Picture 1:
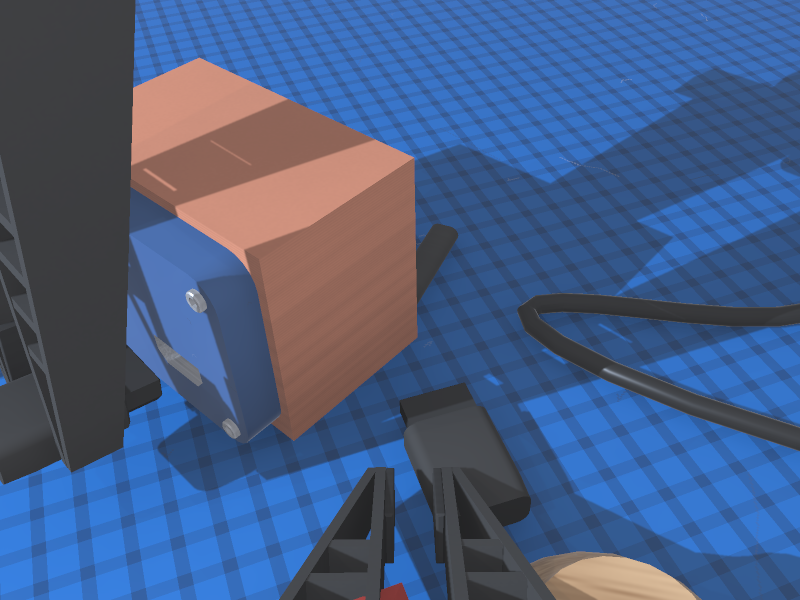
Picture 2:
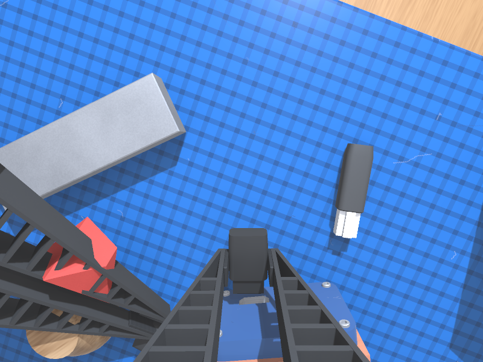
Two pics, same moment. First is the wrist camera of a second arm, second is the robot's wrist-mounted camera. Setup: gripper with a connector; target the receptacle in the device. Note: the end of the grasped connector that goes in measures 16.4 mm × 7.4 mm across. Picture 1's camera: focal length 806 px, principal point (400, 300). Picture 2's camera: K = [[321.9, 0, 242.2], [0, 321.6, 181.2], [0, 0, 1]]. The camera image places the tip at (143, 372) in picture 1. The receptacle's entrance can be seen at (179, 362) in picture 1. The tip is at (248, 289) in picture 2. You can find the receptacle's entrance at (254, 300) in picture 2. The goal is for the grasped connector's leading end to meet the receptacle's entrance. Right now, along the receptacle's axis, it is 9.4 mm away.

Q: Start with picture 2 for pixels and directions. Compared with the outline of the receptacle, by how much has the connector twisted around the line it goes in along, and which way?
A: Anticlockwise, 2.1°.
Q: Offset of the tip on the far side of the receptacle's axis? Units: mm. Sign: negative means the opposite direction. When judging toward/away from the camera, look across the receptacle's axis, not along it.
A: -6
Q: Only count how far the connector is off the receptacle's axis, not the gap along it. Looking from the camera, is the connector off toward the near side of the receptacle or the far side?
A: Near side
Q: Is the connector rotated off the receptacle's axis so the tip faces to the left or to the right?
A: Left
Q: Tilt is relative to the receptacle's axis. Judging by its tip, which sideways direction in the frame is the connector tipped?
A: Left
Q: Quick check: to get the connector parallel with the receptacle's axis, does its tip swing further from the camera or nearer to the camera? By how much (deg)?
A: 9.1° nearer
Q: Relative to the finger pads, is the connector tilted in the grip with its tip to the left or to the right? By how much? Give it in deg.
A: 0.0°
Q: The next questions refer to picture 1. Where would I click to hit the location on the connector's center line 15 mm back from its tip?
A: (77, 401)
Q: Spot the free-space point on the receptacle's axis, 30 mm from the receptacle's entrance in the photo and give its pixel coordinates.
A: (63, 443)
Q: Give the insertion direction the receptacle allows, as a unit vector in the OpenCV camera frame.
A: [0.66, -0.52, 0.53]
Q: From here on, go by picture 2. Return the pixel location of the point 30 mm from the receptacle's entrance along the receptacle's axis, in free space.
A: (248, 249)
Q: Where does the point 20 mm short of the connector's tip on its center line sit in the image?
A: (248, 256)
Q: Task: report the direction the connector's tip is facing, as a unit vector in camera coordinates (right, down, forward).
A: [0.01, 0.96, 0.28]
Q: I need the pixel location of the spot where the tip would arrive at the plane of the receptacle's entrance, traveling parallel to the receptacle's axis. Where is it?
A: (250, 306)
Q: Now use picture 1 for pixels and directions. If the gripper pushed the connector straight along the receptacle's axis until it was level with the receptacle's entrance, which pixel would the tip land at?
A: (178, 348)
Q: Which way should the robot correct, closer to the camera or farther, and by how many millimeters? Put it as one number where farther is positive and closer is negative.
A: +6 mm
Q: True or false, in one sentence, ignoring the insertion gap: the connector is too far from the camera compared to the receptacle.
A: False, it is not too far from the camera.
